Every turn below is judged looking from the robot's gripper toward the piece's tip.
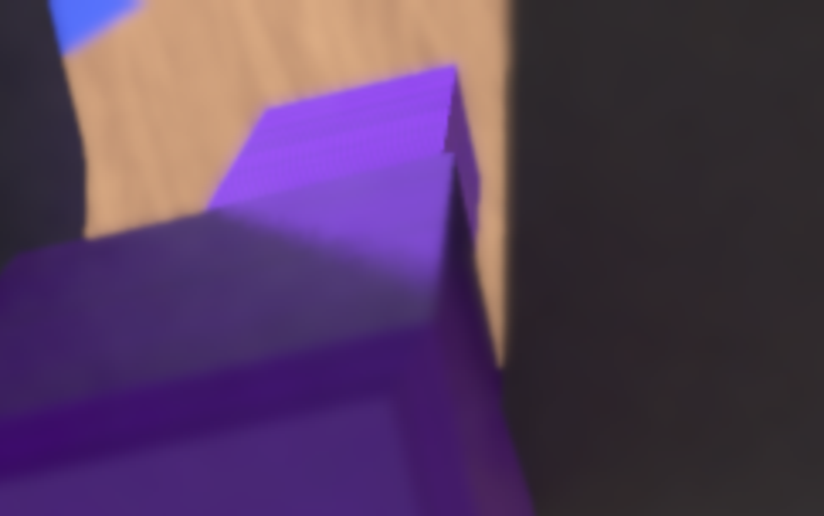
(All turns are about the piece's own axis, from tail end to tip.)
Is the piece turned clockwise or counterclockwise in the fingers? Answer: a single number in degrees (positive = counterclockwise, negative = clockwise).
13

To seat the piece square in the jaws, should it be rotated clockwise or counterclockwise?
Clockwise
